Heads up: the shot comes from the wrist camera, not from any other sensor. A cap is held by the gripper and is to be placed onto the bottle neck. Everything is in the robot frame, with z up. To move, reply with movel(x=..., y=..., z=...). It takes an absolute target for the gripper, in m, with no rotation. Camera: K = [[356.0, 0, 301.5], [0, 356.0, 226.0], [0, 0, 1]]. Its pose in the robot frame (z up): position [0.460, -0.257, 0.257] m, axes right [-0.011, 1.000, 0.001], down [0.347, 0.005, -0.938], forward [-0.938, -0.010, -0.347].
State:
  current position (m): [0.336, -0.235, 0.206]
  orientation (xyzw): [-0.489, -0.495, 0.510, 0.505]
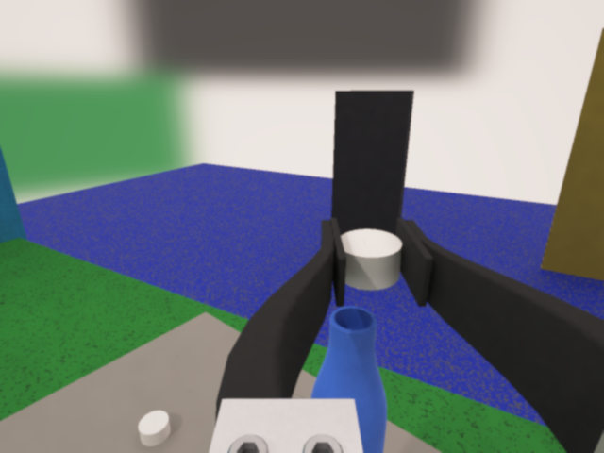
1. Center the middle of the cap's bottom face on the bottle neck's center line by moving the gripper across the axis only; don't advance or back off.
movel(x=0.338, y=-0.240, z=0.206)
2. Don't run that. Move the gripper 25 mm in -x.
movel(x=0.311, y=-0.235, z=0.206)
